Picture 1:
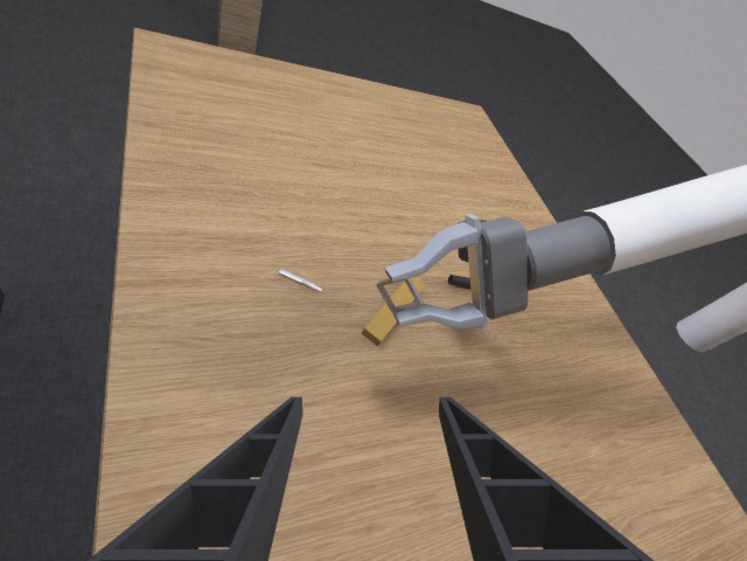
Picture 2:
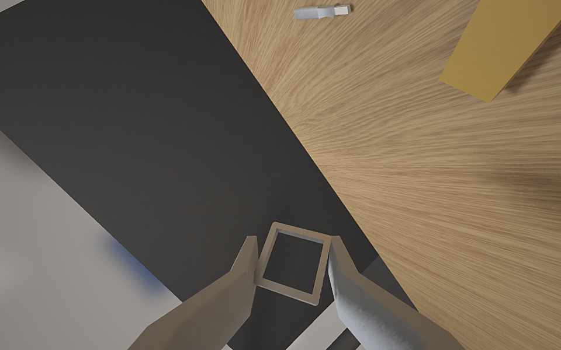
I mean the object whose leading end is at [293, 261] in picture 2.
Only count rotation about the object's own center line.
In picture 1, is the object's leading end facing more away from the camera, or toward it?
toward

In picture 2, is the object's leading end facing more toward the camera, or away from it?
away

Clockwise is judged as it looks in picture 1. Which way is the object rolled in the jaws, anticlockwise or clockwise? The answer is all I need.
anticlockwise
